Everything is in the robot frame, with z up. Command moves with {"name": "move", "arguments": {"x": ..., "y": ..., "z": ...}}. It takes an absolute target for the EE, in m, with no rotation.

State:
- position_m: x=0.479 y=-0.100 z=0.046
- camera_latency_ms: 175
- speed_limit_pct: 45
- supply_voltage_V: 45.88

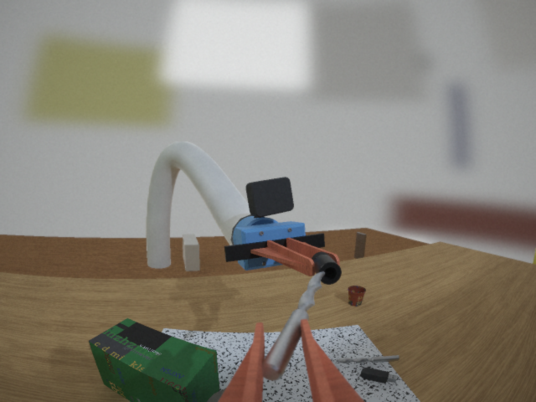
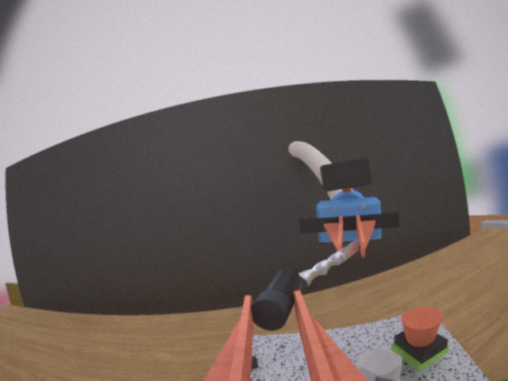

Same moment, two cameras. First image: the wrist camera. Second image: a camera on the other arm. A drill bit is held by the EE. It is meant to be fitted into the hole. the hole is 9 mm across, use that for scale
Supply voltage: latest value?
45.88 V
